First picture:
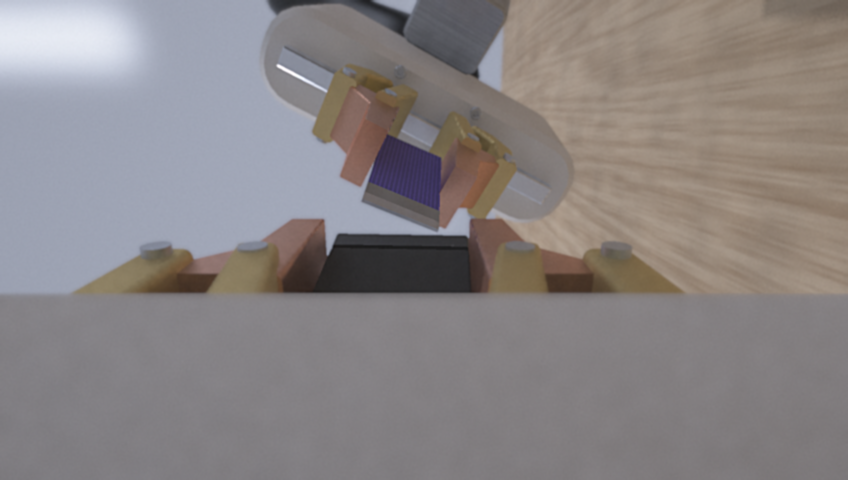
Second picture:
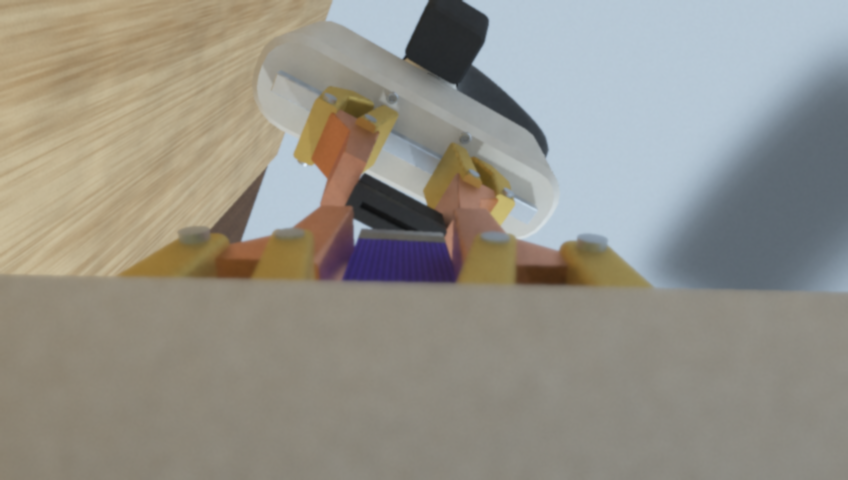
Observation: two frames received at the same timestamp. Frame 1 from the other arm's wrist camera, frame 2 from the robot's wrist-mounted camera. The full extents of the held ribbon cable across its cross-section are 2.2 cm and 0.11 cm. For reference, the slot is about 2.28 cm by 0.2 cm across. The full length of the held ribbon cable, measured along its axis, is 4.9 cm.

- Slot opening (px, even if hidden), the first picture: [402, 252]
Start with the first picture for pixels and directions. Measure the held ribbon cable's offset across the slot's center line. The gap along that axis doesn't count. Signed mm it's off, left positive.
2 mm
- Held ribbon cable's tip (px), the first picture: [400, 216]
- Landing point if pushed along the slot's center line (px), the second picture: [403, 219]
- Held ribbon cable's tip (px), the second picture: [402, 232]
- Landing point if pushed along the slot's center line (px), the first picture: [394, 245]
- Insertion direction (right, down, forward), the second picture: [-0.02, -0.29, 0.96]
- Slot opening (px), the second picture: [395, 222]
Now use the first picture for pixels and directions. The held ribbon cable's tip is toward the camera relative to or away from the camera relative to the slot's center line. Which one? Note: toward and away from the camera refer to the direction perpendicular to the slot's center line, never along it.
Toward
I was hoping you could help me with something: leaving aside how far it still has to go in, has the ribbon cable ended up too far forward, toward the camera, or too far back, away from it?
forward
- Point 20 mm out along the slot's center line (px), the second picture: [391, 241]
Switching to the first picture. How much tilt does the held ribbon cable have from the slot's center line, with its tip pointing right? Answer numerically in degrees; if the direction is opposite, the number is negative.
0.7
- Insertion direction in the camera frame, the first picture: [-0.05, 0.52, -0.85]
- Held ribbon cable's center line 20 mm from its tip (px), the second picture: [401, 253]
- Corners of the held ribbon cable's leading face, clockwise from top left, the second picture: [361, 228], [442, 232], [442, 236], [361, 232]
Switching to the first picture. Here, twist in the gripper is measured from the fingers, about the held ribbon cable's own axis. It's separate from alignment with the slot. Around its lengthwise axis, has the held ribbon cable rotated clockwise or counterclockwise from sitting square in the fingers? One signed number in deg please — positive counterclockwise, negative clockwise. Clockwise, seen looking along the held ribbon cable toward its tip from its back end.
-2.9
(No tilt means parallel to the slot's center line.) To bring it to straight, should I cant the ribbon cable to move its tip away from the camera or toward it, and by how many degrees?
Tip toward the camera, 2.1°
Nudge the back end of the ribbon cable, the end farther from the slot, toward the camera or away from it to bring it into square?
Away from it
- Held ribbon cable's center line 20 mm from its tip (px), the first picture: [406, 182]
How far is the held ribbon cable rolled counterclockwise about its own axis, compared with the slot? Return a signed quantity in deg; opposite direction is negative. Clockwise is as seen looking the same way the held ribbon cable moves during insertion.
24.7
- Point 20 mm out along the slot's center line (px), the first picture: [409, 213]
